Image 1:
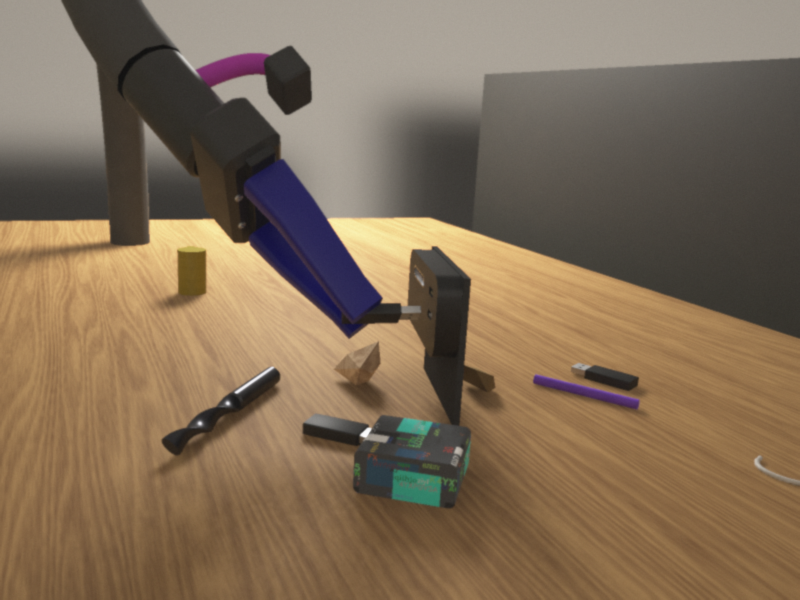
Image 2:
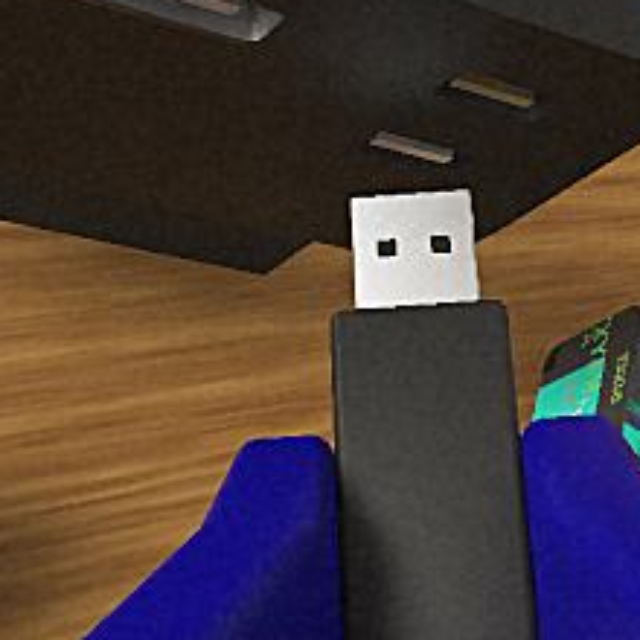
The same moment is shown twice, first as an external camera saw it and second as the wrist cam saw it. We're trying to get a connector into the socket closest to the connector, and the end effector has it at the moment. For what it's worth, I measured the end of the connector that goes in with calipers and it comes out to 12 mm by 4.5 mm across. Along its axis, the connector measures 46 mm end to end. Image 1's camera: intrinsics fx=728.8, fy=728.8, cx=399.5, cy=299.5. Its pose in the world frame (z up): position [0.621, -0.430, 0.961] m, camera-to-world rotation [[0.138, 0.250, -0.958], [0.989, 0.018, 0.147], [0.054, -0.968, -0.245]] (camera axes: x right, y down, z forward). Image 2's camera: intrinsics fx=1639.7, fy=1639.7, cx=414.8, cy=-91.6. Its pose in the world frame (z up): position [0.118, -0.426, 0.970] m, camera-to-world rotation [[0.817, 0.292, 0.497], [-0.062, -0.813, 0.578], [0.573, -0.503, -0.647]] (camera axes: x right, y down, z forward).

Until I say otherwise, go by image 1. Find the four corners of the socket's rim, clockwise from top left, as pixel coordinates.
(427,308), (431,313), (431,321), (427,315)
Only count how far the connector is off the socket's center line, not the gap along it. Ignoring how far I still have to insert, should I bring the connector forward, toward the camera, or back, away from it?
I should bring it forward.
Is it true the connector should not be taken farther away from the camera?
Yes
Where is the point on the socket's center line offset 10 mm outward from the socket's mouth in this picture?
(412,314)
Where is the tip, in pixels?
(419,312)
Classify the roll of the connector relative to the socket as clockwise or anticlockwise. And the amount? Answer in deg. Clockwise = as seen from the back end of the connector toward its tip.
37° anticlockwise
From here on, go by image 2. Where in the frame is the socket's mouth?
(416,154)
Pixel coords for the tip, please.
(410,201)
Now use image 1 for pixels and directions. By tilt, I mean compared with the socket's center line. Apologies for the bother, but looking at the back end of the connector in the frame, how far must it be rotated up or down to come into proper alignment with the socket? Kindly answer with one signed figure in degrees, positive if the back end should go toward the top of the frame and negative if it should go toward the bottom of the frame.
+2°
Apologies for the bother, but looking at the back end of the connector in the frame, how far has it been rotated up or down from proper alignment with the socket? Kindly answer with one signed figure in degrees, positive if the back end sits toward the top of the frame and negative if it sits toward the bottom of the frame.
-2°
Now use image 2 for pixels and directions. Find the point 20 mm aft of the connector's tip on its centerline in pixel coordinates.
(424,398)
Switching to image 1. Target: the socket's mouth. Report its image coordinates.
(429,314)
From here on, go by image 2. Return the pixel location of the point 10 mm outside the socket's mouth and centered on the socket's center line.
(423,244)
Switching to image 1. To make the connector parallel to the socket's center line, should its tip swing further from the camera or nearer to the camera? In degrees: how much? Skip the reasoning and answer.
1° nearer
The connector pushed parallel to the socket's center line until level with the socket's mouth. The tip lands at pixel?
(429,312)
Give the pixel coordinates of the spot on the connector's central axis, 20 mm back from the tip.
(386,313)
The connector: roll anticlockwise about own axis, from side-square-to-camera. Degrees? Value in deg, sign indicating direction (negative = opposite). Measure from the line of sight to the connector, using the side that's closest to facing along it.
21
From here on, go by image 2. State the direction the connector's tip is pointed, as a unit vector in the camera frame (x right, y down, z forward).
[-0.07, -0.83, 0.55]
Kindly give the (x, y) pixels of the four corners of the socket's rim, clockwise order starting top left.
(354,150), (380,131), (478,157), (451,176)
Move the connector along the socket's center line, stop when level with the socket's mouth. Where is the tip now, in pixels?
(407,148)
